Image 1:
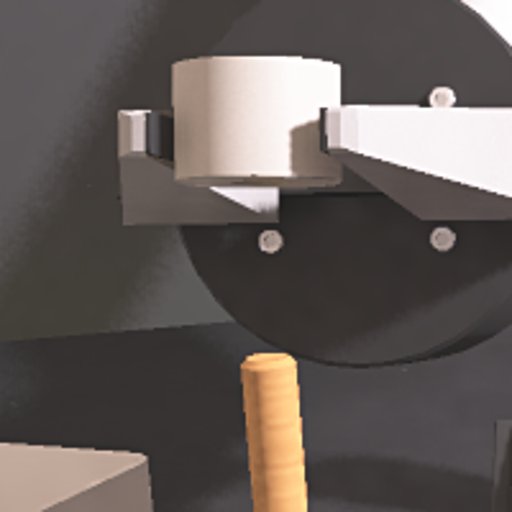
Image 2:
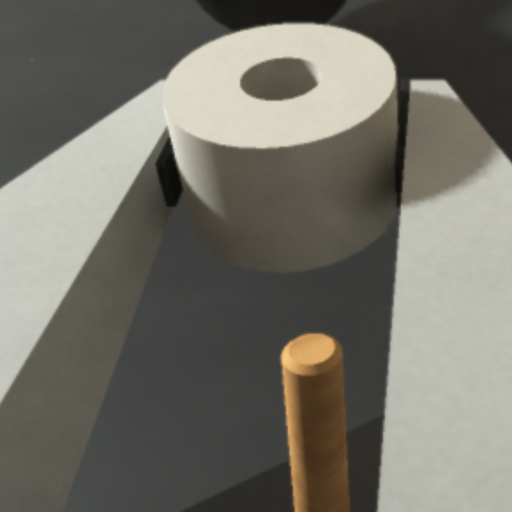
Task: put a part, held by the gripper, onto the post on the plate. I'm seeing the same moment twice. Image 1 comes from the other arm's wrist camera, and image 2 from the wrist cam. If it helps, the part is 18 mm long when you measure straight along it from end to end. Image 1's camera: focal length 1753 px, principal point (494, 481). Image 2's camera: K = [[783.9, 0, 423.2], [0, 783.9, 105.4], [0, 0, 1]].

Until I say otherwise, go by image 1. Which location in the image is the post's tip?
(267, 357)
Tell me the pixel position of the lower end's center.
(259, 182)
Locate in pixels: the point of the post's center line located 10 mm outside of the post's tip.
(262, 294)
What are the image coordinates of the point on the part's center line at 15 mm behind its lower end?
(257, 85)
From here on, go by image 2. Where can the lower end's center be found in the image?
(297, 197)
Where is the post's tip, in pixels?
(311, 348)
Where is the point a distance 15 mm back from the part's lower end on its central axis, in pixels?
(283, 98)
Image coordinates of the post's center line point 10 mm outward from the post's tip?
(307, 290)
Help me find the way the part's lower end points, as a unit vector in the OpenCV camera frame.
[0.01, 0.83, 0.56]
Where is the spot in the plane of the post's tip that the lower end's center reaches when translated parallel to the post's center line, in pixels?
(308, 367)
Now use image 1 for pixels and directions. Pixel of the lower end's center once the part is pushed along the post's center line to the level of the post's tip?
(273, 352)
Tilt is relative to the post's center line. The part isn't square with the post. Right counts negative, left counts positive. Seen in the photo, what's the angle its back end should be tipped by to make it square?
4°
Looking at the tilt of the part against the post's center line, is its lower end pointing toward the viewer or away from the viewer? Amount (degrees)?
toward, 10°
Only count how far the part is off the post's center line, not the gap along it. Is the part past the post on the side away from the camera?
Yes
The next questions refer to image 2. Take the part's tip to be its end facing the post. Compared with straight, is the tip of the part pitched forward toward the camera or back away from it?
The tip is pitched back away from the camera.
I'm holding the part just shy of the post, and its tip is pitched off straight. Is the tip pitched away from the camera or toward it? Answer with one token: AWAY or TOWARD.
AWAY
